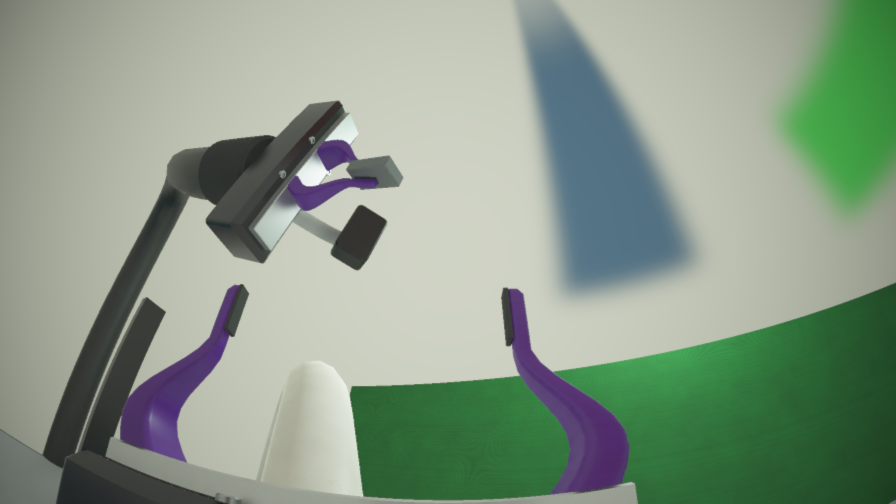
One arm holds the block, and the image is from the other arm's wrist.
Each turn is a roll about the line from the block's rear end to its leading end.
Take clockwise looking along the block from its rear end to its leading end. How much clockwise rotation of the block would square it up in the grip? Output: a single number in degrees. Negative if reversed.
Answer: -5.0
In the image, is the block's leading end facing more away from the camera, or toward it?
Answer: toward
